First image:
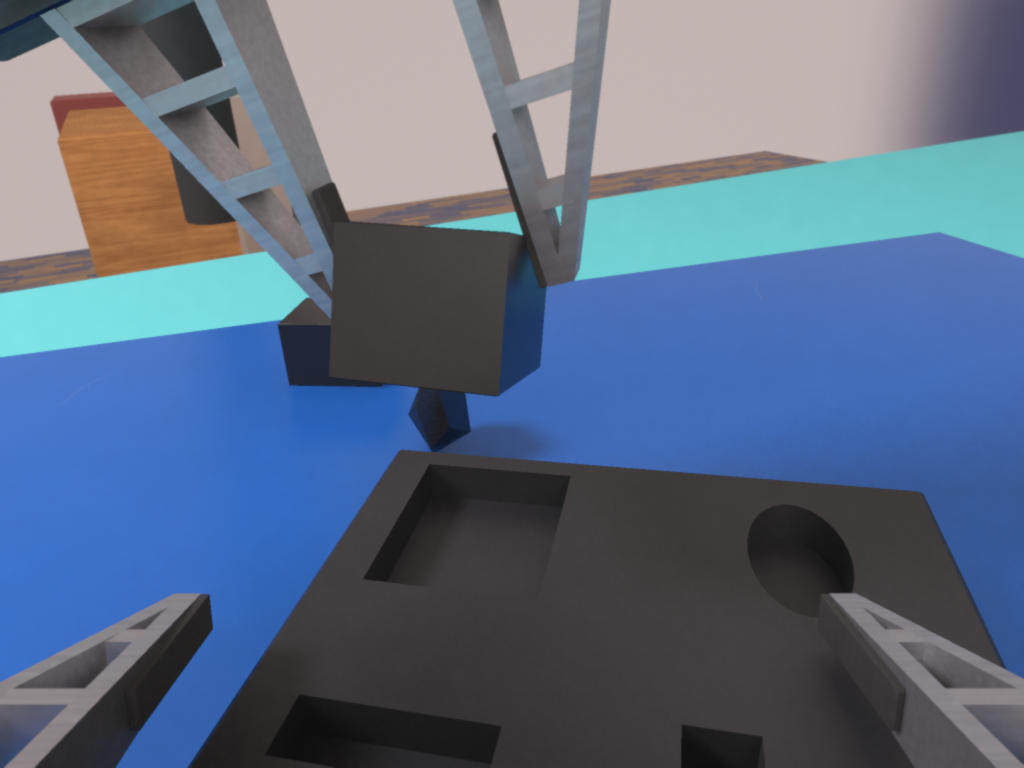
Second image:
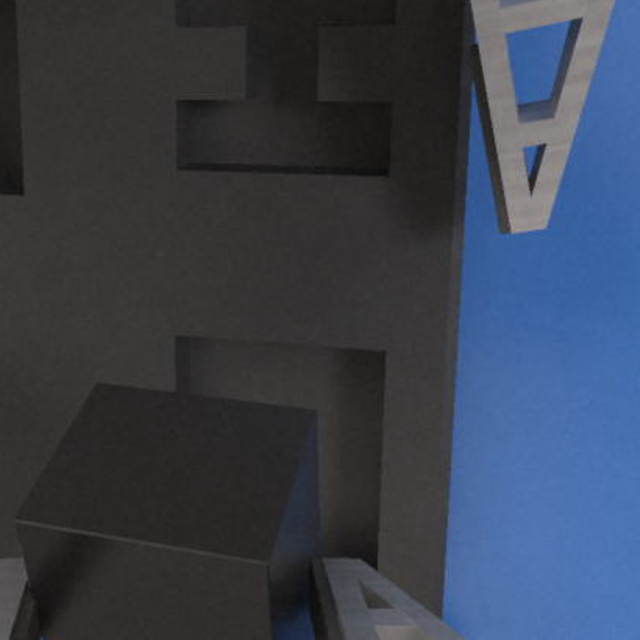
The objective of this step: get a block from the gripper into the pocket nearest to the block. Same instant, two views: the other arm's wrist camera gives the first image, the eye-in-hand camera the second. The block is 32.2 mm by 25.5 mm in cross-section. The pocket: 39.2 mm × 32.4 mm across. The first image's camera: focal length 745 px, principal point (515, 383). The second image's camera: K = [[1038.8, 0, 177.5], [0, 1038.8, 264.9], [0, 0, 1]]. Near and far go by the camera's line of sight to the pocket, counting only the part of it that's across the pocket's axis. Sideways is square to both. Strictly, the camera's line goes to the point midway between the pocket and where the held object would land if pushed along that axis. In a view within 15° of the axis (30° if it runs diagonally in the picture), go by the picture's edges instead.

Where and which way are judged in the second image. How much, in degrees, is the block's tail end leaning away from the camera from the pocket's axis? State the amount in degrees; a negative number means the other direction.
17

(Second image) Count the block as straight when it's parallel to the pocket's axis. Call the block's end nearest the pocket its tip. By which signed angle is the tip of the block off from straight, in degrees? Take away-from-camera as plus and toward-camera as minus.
-17°

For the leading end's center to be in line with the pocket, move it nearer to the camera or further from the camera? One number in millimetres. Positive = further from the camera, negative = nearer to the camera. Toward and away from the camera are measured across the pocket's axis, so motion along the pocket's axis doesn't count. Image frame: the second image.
10.6

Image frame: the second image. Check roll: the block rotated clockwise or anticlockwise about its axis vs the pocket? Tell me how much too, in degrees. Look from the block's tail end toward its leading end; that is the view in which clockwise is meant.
0 degrees
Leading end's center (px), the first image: (445, 372)
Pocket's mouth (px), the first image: (476, 522)
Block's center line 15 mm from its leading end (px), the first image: (451, 280)
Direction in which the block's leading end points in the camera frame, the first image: [-0.07, 0.98, 0.16]
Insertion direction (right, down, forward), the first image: [0.04, 0.90, 0.44]
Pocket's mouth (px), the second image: (275, 462)
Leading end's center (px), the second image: (214, 502)
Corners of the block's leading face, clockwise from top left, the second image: (97, 381), (317, 408), (322, 615), (129, 579)
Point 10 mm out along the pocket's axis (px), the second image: (263, 490)
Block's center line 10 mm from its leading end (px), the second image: (189, 564)
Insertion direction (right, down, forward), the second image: [0.27, -0.22, 0.94]
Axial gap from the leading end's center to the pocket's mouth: 38.9 mm
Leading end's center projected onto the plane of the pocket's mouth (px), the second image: (274, 391)
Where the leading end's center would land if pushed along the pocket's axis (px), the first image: (462, 561)

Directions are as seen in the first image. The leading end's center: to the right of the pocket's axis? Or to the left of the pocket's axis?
Left

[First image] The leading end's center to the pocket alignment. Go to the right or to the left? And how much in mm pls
Right, 3.2 mm

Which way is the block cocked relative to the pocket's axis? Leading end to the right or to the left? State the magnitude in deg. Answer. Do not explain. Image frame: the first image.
Left, 8 degrees
